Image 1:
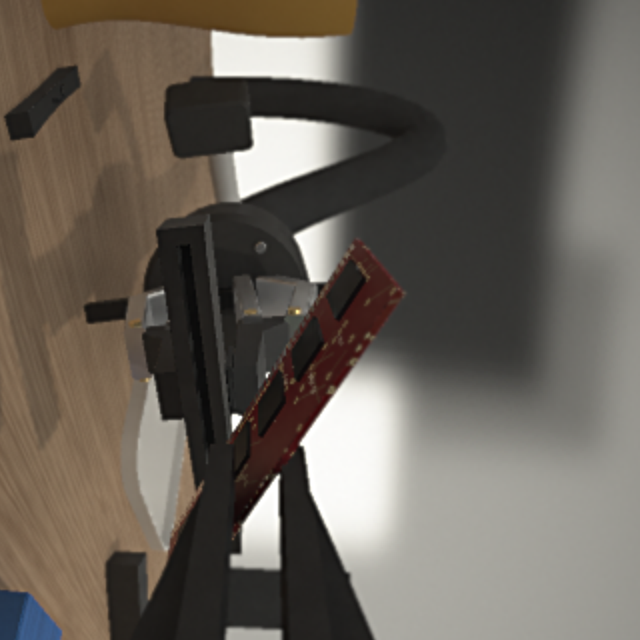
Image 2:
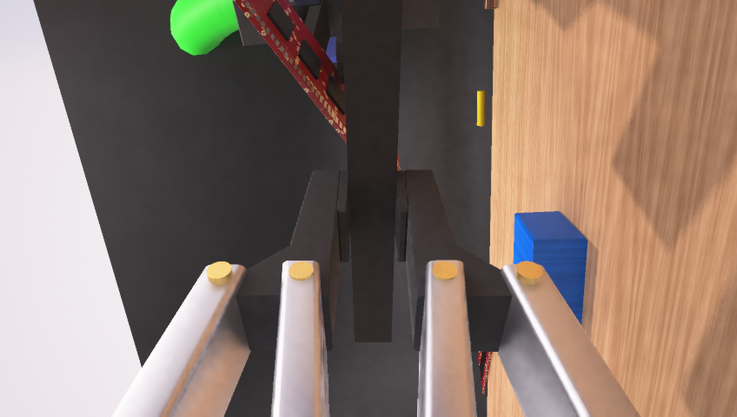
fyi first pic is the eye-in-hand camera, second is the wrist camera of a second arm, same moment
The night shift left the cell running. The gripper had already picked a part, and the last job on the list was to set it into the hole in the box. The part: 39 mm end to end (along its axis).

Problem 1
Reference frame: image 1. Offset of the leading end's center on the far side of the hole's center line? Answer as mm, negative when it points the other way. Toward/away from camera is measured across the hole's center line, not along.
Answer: -13.2

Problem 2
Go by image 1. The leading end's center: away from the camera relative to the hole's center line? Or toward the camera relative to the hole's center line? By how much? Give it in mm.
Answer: toward, 13.2 mm

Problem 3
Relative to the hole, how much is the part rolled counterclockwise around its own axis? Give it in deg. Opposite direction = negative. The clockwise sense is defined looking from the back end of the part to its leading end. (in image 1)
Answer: -33

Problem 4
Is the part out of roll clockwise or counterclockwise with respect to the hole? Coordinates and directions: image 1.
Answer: clockwise

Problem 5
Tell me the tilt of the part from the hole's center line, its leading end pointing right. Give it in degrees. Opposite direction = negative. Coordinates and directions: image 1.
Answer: -1

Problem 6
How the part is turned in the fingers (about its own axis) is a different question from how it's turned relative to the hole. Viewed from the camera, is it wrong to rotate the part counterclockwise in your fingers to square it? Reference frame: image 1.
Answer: No

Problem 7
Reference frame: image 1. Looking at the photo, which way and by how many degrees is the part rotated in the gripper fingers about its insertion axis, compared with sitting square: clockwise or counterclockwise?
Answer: clockwise, 28°

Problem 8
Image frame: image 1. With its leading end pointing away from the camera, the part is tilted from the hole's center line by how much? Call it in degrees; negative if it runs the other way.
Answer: 0

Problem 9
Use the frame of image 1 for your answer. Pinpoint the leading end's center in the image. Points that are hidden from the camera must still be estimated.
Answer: [253, 404]

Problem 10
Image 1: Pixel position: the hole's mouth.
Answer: [205, 412]

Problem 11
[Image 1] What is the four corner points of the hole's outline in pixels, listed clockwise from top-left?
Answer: [176, 248], [190, 246], [227, 538], [217, 539]

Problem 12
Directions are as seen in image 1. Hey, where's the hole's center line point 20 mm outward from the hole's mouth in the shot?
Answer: [198, 451]

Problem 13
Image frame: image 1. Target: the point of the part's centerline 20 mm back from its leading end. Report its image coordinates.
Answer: [253, 449]

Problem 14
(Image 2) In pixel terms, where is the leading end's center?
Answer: [322, 109]

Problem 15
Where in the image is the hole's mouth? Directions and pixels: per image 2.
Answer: [371, 170]

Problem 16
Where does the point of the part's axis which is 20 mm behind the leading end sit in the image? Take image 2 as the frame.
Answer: [326, 82]

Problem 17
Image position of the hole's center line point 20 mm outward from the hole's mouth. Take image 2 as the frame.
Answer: [371, 136]

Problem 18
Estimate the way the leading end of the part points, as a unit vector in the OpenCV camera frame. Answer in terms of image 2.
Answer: [-0.01, 0.61, -0.79]

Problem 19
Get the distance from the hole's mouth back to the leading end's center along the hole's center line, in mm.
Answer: 17.1 mm

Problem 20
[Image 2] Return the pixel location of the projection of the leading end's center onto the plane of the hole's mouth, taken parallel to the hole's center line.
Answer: [317, 137]

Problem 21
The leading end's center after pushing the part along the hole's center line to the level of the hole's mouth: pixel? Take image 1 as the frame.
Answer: [254, 374]

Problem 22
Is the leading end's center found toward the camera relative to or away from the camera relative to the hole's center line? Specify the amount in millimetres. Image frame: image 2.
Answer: toward, 8.9 mm

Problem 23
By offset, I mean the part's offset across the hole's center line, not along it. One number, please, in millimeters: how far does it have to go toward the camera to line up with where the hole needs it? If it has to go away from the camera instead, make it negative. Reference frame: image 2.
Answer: -8.9 mm
